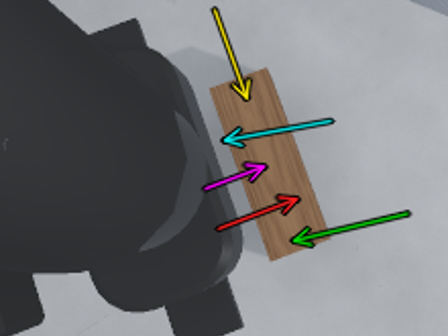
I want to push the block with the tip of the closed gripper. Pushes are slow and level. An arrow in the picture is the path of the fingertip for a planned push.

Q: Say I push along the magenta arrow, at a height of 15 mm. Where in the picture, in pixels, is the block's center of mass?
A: (270, 164)

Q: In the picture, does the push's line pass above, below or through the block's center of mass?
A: Through it

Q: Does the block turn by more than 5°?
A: No
